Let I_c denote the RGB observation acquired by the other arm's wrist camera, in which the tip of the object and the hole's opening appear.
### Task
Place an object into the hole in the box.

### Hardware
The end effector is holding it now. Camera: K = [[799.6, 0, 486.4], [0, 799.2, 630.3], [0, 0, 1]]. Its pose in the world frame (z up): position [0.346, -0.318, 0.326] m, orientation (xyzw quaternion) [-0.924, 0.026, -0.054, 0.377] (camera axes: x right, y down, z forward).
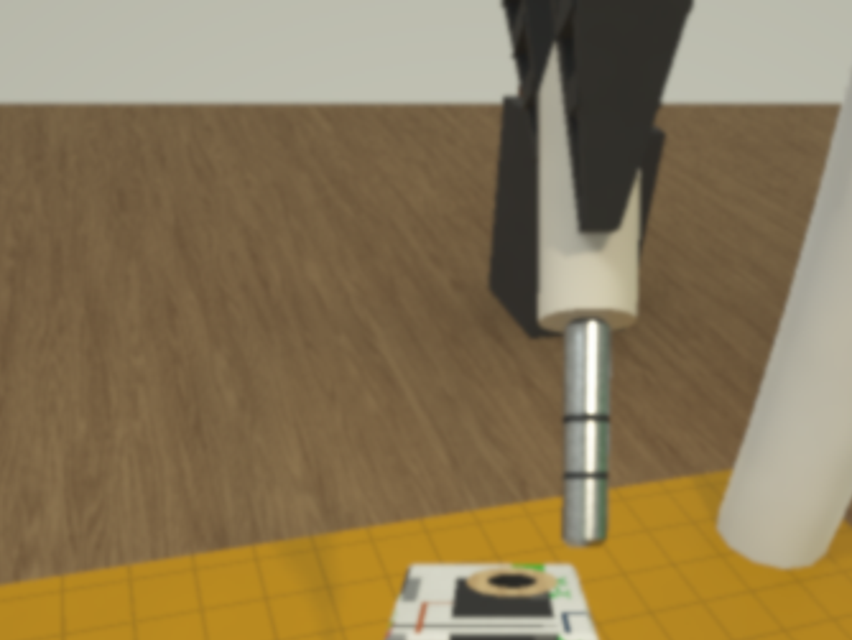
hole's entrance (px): [512, 581]
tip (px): [584, 546]
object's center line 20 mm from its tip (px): [586, 398]
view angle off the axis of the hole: 72°
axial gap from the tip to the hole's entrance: 4.8 mm
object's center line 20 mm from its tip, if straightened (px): [591, 396]
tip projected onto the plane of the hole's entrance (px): [582, 579]
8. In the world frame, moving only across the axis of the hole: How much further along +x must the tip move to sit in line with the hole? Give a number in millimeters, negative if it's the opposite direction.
-10.0
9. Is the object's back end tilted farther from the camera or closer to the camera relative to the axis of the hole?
farther
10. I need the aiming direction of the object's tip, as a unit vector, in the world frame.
[0.01, -0.62, -0.78]
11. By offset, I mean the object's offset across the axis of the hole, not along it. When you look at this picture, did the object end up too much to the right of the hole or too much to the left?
right
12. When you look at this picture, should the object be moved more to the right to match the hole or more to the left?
left
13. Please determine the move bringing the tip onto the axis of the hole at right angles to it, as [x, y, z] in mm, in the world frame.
[-10.0, 0.3, -0.5]
